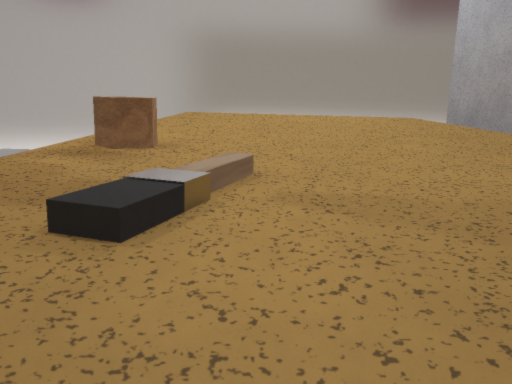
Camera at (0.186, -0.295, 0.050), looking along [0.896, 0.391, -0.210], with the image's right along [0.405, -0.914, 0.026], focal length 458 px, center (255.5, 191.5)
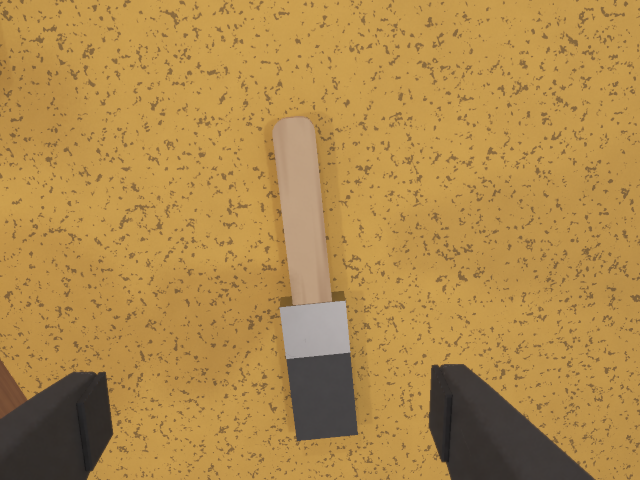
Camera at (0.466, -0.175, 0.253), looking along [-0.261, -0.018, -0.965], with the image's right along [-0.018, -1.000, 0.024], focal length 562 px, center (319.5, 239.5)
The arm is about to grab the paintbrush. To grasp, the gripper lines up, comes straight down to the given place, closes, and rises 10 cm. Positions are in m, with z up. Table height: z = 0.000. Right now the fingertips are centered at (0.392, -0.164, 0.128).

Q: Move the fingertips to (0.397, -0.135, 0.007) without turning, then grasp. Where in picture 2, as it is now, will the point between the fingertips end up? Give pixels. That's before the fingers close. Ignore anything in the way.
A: (223, 247)

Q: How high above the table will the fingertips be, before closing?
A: 0.007 m

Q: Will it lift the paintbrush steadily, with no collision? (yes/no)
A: no

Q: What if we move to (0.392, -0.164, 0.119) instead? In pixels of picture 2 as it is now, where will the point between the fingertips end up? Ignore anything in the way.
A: (272, 380)

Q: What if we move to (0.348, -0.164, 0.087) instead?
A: (283, 450)

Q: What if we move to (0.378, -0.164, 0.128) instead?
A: (273, 447)

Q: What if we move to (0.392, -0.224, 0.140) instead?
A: (529, 417)

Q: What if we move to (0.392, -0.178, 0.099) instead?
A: (323, 346)

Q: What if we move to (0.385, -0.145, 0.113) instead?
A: (205, 395)
